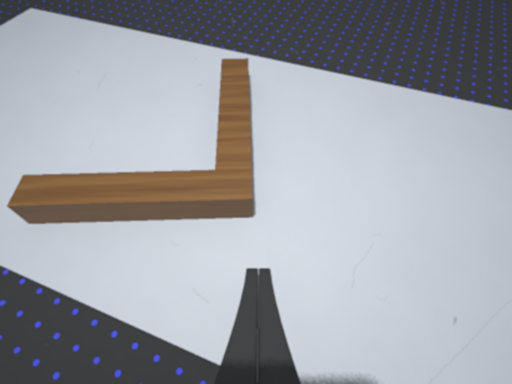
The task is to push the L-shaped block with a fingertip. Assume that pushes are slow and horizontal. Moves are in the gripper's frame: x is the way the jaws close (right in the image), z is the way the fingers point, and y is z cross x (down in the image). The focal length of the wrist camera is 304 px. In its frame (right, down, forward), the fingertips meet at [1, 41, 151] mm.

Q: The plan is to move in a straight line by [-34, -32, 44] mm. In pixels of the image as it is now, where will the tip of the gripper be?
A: [202, 185]

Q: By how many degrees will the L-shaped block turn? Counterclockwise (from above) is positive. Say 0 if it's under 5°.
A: 0
